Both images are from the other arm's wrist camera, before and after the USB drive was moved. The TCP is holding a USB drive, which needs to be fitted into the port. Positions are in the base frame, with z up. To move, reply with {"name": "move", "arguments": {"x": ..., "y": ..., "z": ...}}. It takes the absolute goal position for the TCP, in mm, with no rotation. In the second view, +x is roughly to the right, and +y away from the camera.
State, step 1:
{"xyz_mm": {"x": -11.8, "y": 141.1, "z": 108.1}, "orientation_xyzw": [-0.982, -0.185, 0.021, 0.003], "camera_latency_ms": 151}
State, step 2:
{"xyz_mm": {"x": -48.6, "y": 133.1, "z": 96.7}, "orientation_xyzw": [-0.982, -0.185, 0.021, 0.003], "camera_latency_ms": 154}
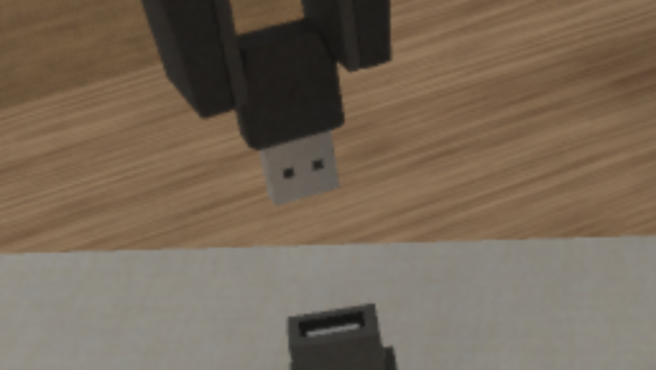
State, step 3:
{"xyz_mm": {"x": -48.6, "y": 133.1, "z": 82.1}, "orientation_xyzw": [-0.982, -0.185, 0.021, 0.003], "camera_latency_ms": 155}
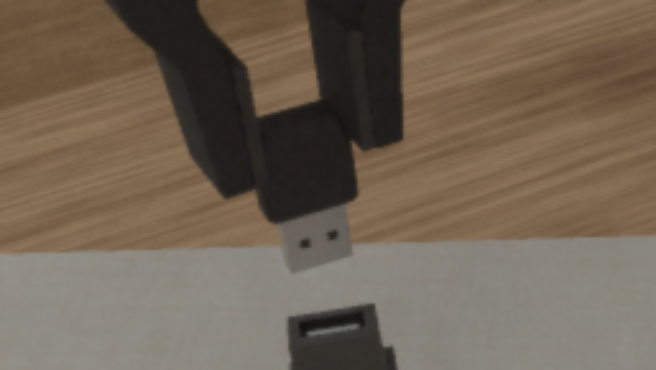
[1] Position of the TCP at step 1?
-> {"x": -11.8, "y": 141.1, "z": 108.1}
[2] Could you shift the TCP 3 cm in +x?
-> {"name": "move", "arguments": {"x": -18.6, "y": 133.1, "z": 82.1}}
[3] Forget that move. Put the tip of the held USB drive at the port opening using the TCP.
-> {"name": "move", "arguments": {"x": -48.6, "y": 128.6, "z": 70.4}}
